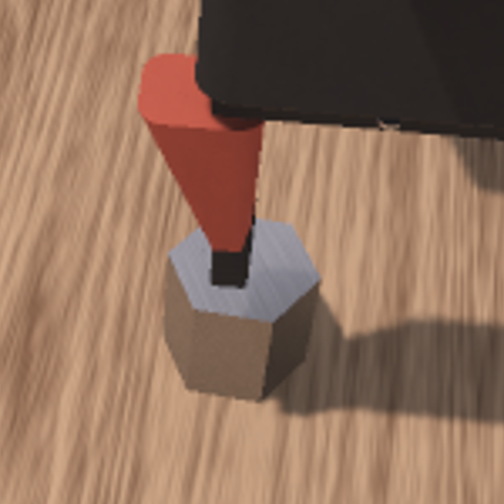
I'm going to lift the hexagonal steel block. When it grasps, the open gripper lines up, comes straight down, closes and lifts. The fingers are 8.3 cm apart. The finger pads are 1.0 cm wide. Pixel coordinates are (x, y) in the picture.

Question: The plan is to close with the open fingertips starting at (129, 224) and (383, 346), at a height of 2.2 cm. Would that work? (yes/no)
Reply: yes
